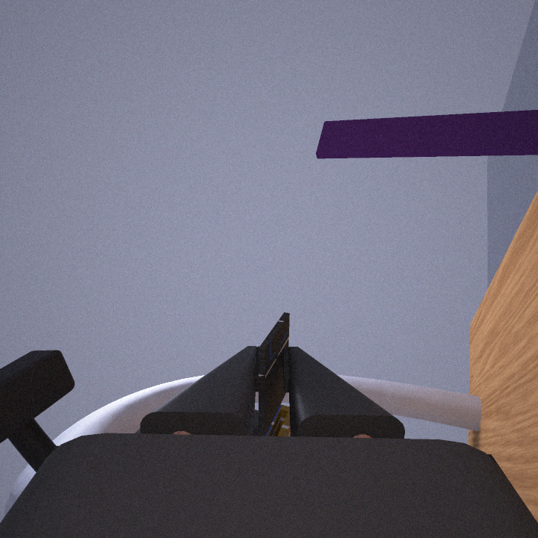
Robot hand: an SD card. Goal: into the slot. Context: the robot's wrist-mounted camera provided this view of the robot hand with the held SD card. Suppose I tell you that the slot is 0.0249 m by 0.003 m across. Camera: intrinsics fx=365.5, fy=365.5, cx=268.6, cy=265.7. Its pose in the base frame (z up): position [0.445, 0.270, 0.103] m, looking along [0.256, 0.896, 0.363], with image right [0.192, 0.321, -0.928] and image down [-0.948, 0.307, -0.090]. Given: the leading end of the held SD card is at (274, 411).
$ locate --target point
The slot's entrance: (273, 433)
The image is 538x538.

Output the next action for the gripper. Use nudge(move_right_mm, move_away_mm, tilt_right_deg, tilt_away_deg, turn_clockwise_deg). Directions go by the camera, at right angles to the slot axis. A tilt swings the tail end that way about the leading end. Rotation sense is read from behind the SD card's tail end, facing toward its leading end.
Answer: nudge(0.1, 0.3, 0, 0, 0)
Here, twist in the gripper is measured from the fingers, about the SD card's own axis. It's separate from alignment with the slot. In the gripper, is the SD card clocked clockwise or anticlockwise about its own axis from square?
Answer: Clockwise
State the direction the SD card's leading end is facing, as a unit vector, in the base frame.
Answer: [-0.81, 0.58, 0.04]
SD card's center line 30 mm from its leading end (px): (275, 334)
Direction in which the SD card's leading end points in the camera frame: [-0.01, 0.94, 0.33]
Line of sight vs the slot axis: 46 degrees
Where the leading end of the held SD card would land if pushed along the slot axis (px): (273, 434)
